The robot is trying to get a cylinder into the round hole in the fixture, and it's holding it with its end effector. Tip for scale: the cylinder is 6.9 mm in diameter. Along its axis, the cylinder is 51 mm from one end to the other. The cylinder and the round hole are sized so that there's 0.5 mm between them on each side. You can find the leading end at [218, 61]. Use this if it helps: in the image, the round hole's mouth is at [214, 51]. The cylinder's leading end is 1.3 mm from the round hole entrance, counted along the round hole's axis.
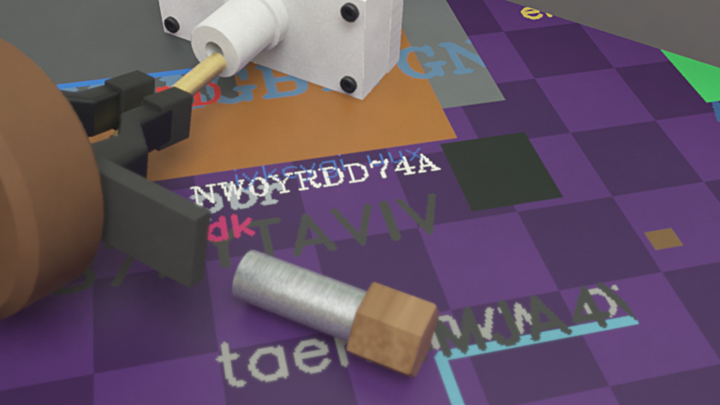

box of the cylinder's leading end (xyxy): [210, 52, 227, 70]
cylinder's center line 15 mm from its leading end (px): [191, 84]
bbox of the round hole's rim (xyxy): [205, 41, 224, 61]
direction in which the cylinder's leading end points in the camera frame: [0.52, -0.63, 0.58]
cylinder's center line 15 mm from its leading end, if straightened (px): [192, 84]
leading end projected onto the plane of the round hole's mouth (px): [221, 59]
